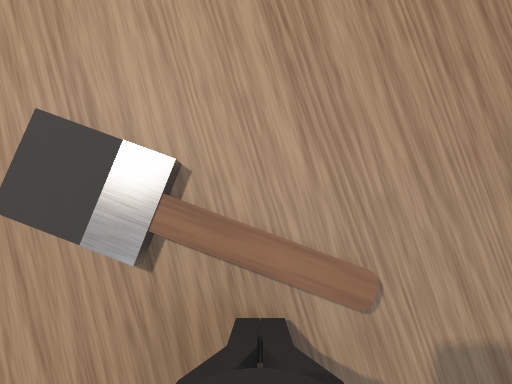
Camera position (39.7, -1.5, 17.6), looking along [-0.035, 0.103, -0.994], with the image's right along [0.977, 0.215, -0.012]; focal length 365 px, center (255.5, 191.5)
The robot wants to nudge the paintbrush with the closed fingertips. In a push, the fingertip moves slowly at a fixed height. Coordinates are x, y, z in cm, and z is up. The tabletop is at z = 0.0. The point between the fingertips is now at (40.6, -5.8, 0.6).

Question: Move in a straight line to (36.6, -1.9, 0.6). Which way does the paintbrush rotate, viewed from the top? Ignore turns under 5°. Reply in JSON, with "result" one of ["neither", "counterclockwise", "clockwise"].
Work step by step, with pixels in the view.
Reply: The push goes from (260, 330) to (194, 226).
In the view, it goes mostly up.
The center of mass is at (153, 210).
The push's line passes right of the center of mass.
Pushing up, right of the center of mass, turns it counterclockwise.
Answer: {"result": "counterclockwise"}
